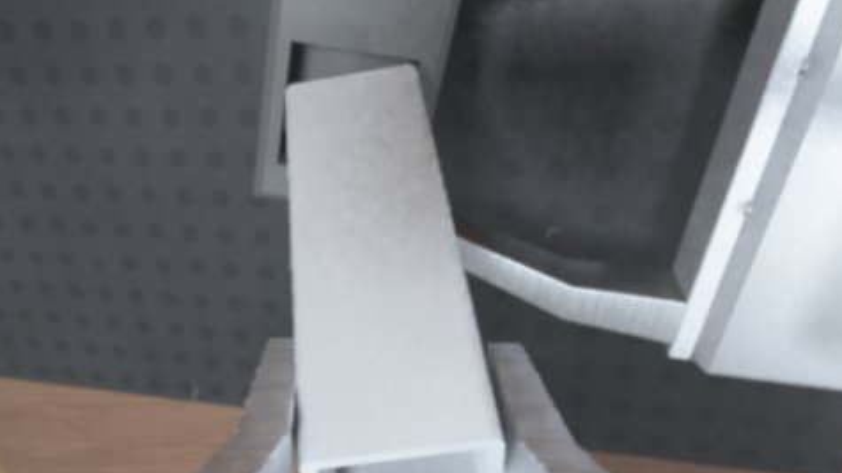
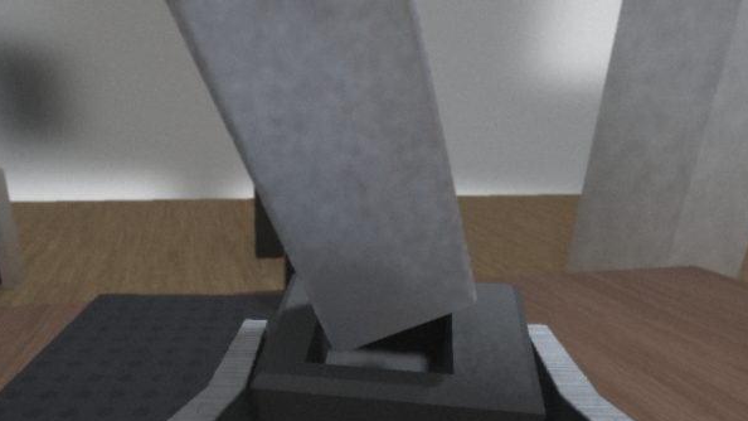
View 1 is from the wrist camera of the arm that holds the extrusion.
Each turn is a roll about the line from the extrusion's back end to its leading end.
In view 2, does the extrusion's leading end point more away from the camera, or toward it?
Away

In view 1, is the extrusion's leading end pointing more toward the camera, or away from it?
Away

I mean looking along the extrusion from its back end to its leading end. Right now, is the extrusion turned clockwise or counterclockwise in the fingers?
Counterclockwise
